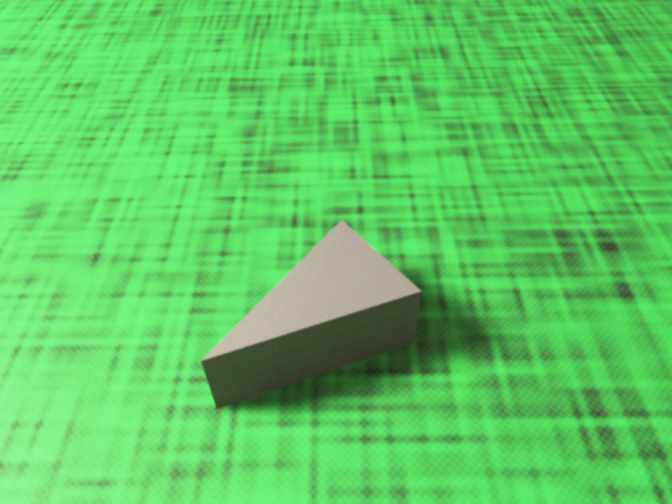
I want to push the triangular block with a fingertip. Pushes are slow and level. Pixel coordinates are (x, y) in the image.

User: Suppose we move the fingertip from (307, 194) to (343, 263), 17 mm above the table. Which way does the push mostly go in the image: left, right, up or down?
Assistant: down

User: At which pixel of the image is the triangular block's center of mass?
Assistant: (326, 312)

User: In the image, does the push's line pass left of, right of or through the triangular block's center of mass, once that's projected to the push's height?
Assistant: Right of it

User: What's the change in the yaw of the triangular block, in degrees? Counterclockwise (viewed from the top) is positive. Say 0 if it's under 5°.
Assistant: -23
